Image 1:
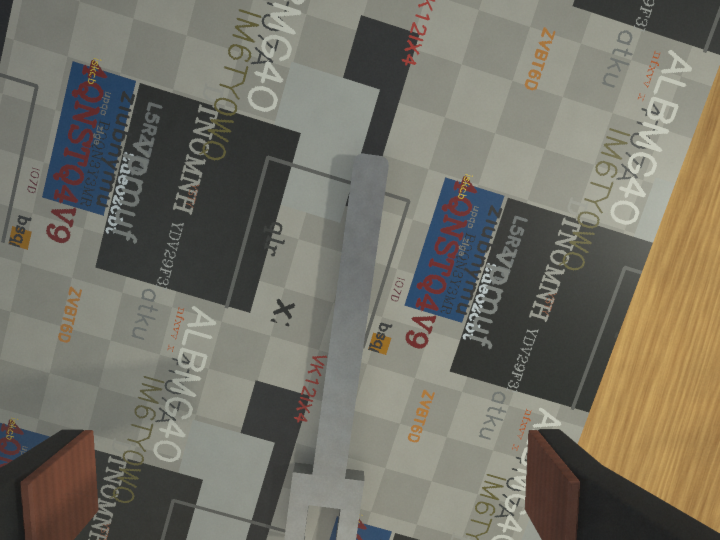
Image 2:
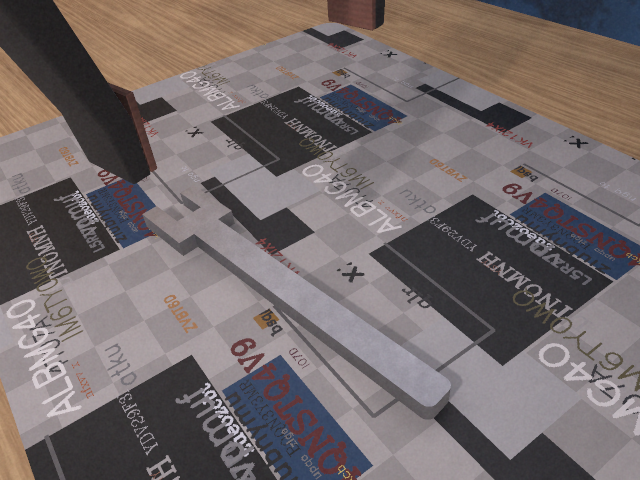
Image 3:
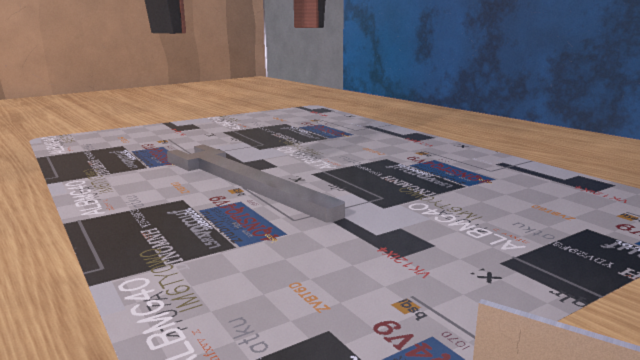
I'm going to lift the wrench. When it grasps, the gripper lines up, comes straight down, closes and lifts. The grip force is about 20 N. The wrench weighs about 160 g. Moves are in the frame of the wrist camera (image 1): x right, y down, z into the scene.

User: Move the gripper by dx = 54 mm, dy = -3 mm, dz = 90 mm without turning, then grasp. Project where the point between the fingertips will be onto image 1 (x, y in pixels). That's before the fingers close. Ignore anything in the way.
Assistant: (461, 373)

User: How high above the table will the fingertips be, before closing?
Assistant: 4 mm

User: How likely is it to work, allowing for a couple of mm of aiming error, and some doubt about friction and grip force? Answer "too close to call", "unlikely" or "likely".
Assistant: unlikely
